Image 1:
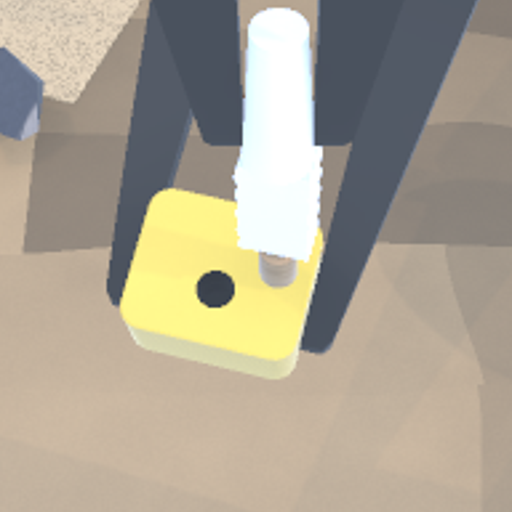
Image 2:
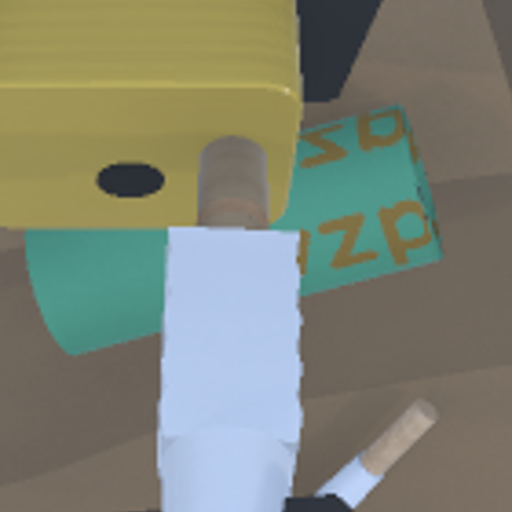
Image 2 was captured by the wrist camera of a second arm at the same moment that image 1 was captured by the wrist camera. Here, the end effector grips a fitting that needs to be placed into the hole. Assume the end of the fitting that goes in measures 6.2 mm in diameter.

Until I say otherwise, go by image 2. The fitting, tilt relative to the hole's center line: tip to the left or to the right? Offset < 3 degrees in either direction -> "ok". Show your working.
Tip at (233, 159)
30 mm back along its center line: (228, 430)
If it were straight, that would be at (242, 470)
The difference has a component of 15.6 px to the left
At about 12.48 px/mm, that's 15.6 / 12.48 = 1.2 mm
Its tail end leans asin(1.2 / 30) = 2° that way, so its tip points to the right
=> ok
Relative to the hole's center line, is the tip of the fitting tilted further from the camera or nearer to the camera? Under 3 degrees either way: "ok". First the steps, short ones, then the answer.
If it were straight, the fitting would be seen about 58° from end-on
It's seen about 45° from end-on
Its tail end leans 58 - 45 = 13° nearer to the camera, so its tip points further from the camera
=> Further
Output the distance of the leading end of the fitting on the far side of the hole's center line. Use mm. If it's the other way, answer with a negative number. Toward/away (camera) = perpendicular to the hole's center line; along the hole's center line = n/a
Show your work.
Image 2: tip at (233, 159), hole at (130, 180)
Image 1: tip at (278, 272), hole at (215, 289)
Let g be the gap along the axis, d the offset away from image 2's camera, and s the offset to the right in image 2
s ≈ 9.3 mm
In image 2 it looks -1.9 mm out along the axis: 0.85 g + 0.53 d - 0.02 s = -1.9
In image 1 it looks 0.6 mm out along the axis: 0.28 g - 0.88 d - 0.39 s = 0.6
Solving: g = 0.8 mm, d = -4.5 mm
=> -4.5
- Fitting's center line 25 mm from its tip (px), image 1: (278, 187)
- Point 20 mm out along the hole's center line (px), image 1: (207, 252)
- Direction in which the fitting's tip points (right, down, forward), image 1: [-0.01, 0.31, 0.95]
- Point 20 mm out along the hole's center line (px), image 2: (130, 376)
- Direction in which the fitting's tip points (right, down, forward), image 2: [0.05, -0.86, 0.51]
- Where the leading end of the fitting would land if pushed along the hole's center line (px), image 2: (233, 151)
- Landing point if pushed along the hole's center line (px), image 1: (278, 273)
